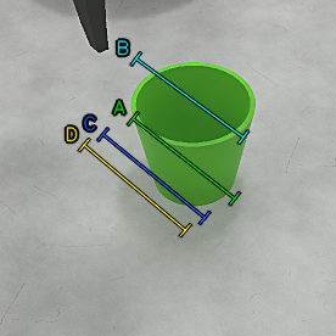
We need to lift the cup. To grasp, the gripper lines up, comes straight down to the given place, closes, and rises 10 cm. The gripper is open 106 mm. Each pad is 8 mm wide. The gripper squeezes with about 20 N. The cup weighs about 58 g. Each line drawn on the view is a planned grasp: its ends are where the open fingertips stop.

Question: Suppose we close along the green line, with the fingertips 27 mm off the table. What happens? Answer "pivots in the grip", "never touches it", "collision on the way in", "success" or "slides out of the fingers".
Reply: success
